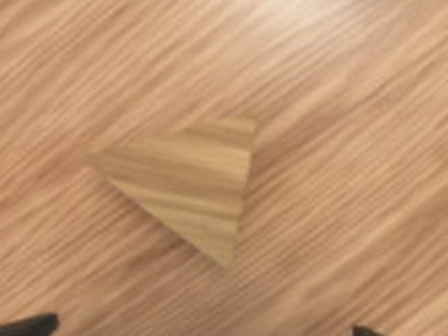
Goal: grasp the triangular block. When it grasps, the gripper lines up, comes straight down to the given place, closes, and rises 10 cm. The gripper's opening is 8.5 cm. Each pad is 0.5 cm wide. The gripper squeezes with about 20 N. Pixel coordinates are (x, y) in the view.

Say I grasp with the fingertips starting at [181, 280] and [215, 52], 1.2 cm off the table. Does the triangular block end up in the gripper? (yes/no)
yes
